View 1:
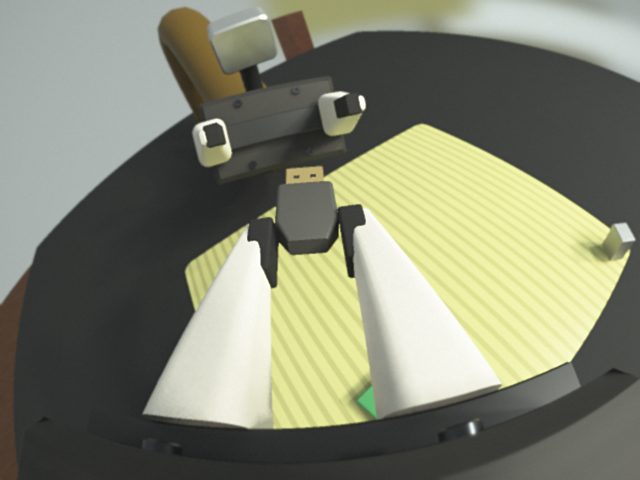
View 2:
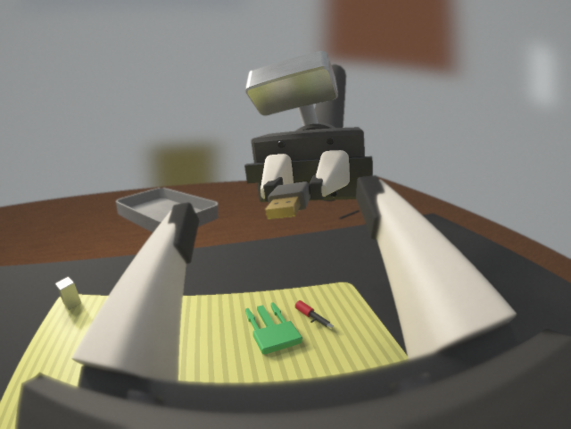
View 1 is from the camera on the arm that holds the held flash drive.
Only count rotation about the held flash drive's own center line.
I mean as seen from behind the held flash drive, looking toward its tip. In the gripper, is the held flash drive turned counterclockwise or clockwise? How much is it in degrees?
5° clockwise
